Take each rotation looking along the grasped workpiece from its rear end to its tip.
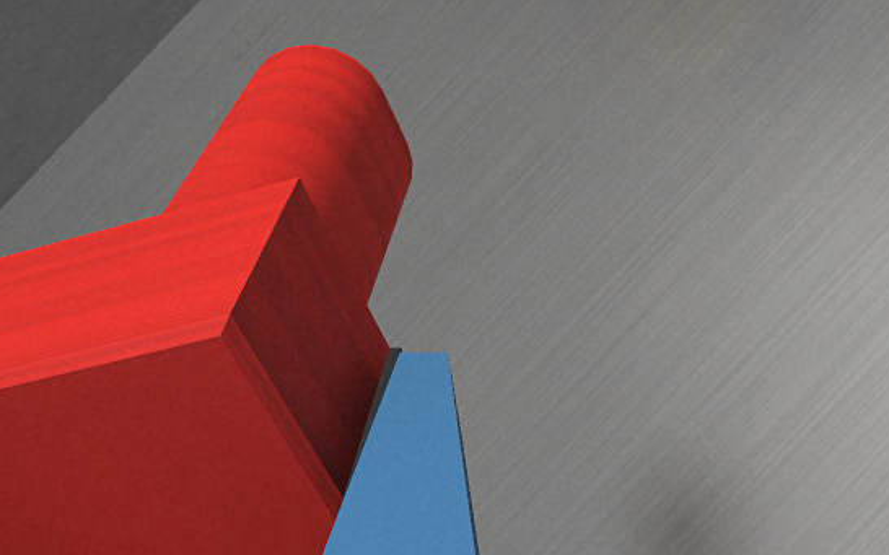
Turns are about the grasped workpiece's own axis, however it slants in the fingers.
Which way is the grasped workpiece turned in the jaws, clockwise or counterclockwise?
Counterclockwise
